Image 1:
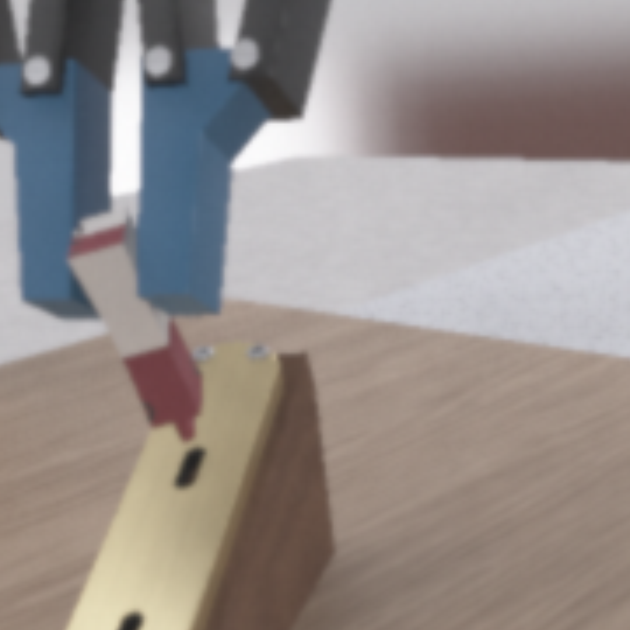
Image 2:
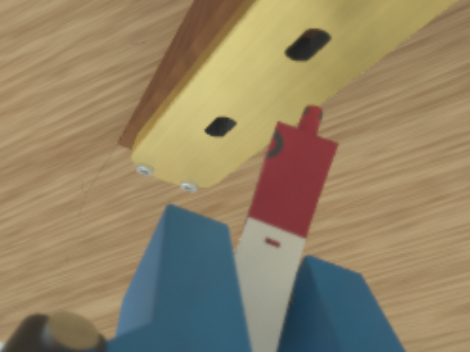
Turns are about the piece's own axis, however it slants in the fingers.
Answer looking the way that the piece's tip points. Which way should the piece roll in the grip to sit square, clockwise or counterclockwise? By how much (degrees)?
clockwise, 15°
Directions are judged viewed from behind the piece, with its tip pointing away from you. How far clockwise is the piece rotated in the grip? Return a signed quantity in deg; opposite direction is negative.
-15
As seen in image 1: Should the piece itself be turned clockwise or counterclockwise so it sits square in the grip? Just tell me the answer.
clockwise
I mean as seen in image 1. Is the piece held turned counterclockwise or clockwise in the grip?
counterclockwise
